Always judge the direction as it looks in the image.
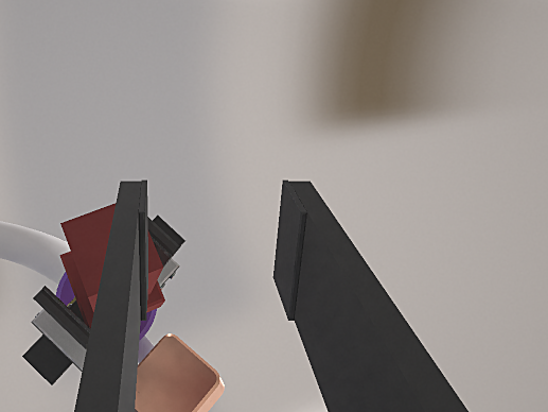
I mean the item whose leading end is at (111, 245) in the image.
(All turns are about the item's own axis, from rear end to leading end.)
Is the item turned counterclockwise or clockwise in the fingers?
Clockwise
